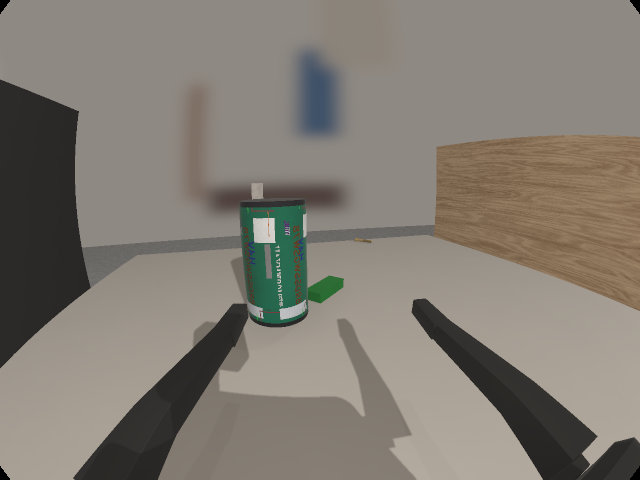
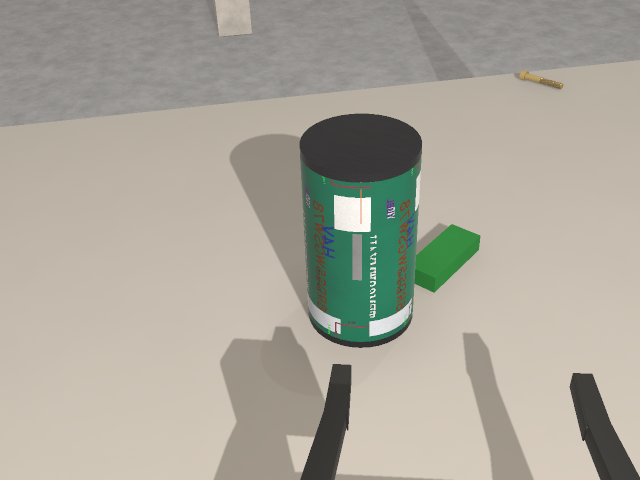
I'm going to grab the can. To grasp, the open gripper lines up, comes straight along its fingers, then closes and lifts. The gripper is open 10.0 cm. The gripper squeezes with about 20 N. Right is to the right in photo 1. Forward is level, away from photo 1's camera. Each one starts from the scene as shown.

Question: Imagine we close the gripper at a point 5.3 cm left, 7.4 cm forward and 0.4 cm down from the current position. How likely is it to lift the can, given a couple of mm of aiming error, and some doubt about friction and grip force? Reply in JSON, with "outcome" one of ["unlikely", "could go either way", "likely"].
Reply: {"outcome": "unlikely"}

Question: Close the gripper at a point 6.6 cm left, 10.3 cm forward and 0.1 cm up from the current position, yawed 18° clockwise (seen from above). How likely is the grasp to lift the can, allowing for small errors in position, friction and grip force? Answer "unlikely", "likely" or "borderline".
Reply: borderline

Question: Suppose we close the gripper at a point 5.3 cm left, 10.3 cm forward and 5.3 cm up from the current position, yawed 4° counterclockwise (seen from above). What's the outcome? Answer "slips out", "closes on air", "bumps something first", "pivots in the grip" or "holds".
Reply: holds

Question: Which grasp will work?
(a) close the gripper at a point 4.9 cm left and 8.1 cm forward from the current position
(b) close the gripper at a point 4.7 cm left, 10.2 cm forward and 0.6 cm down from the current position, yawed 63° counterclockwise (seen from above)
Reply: (b)

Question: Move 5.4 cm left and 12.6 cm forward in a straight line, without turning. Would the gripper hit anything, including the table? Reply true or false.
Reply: false

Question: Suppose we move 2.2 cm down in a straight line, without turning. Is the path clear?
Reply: Yes.

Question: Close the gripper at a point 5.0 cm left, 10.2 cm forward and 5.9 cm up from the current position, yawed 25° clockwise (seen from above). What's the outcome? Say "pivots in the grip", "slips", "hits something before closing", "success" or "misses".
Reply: success

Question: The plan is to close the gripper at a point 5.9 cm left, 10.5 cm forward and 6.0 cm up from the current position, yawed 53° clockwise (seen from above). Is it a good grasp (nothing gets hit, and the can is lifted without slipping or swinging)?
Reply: Yes

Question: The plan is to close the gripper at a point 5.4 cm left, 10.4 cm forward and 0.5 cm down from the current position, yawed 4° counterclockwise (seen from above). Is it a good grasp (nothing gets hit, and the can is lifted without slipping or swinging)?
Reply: Yes

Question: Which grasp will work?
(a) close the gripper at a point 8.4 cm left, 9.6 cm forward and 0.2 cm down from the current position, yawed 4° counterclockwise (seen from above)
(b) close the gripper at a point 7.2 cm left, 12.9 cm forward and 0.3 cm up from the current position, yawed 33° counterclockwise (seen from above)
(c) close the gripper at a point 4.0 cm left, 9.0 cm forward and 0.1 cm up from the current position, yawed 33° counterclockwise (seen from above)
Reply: (b)
